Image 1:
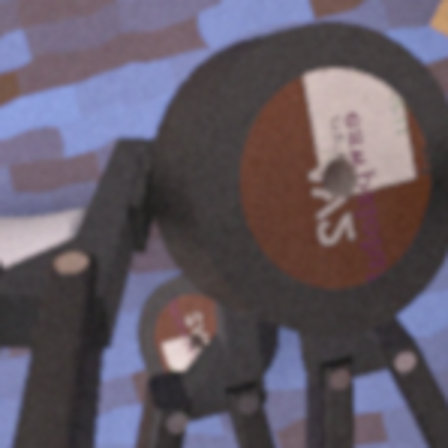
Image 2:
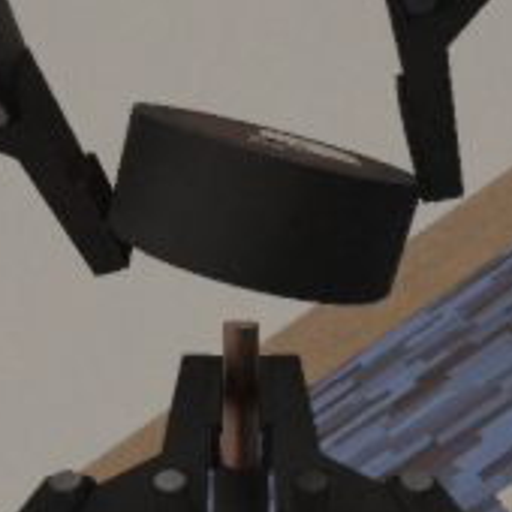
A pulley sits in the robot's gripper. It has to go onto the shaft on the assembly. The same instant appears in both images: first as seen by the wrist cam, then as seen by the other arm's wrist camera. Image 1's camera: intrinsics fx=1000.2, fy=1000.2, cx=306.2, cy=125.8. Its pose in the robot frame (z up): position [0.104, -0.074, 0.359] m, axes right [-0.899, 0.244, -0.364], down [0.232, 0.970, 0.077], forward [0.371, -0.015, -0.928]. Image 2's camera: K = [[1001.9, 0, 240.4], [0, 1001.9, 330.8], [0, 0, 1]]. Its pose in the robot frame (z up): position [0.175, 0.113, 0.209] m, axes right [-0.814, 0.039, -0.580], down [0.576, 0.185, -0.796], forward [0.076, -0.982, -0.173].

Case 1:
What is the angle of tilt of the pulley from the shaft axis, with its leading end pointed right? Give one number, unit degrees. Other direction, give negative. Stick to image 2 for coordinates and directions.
-14.4
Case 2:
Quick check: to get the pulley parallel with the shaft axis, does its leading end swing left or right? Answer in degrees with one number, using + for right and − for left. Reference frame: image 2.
14.4
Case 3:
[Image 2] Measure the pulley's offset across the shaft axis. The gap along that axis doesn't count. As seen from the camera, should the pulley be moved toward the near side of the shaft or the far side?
near
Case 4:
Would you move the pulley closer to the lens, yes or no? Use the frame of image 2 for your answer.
Yes
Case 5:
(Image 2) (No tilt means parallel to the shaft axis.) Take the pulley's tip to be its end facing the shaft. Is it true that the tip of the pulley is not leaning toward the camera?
Yes
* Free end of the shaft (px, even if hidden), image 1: [269, 206]
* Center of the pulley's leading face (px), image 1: [282, 175]
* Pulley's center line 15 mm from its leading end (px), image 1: [321, 177]
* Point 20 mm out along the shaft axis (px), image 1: [291, 211]
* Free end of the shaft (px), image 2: [240, 324]
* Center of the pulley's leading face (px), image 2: [248, 256]
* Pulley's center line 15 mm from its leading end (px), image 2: [269, 176]
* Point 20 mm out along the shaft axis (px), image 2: [240, 213]
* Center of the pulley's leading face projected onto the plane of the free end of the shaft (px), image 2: [248, 317]
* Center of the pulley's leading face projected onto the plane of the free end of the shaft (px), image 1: [270, 174]
